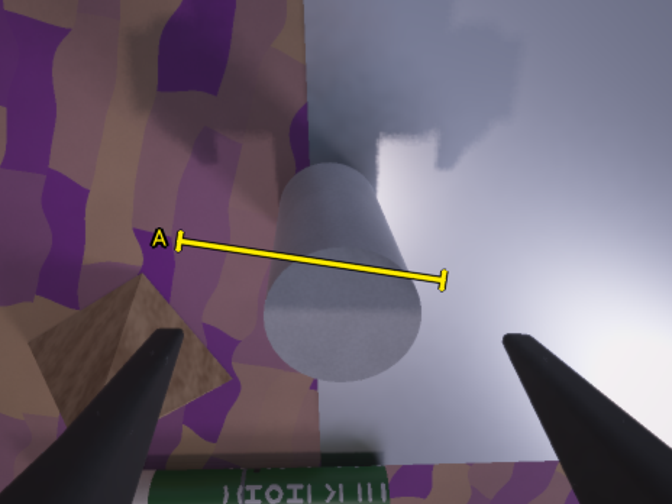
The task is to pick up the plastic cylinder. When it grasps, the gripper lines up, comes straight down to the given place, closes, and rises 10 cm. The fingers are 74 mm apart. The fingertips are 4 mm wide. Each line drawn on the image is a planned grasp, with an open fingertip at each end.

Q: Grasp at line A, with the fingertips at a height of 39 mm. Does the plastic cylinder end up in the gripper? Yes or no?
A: Yes
